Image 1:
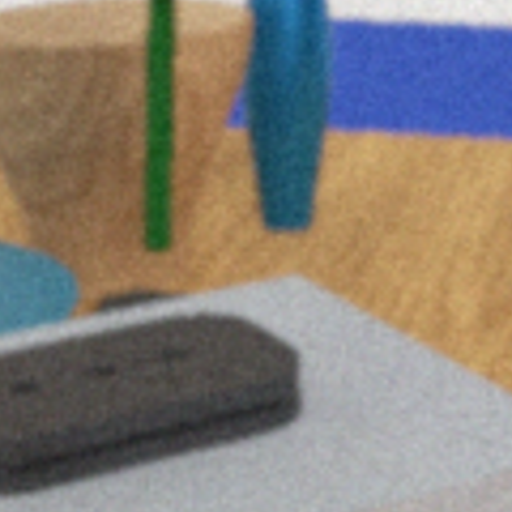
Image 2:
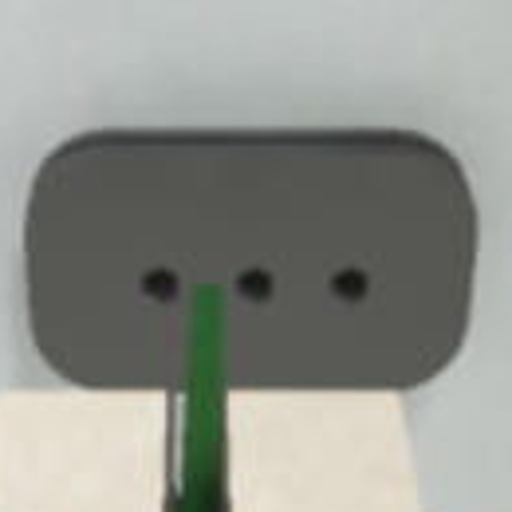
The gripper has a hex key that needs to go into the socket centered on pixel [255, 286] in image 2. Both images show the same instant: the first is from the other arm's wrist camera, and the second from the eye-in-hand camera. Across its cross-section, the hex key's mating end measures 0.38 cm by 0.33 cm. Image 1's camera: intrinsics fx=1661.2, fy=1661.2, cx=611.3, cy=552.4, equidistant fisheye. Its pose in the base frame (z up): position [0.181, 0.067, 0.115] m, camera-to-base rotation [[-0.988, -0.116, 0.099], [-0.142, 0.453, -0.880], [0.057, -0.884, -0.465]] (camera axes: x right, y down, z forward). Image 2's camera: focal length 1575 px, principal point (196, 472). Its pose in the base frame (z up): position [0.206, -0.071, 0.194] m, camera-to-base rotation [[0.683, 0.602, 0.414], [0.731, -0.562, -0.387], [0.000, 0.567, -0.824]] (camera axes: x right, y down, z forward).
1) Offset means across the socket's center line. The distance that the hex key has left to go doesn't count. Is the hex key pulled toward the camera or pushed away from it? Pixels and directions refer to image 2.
pulled

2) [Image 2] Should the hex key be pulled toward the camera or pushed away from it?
pushed

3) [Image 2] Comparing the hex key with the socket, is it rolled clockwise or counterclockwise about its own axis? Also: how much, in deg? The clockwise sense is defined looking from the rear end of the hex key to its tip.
Can't tell exactly from this view: somewhere between 20° clockwise and 12° counterclockwise. I'd look again from closer, or from another side.

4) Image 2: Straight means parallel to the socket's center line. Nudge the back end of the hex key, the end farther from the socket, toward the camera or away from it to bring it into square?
Away from it

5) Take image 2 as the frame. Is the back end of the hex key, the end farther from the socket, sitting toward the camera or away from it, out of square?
Toward the camera
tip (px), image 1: (158, 249)
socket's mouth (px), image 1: (101, 369)
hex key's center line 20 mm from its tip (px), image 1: (159, 98)
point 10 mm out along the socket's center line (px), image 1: (96, 299)
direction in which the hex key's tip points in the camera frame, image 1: [-0.11, 0.87, 0.48]
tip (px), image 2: (207, 297)
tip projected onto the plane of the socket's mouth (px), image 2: (206, 220)
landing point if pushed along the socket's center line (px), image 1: (164, 380)

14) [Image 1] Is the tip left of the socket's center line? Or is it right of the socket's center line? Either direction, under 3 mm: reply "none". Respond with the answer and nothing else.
right

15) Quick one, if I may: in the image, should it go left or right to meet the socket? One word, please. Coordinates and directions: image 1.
left
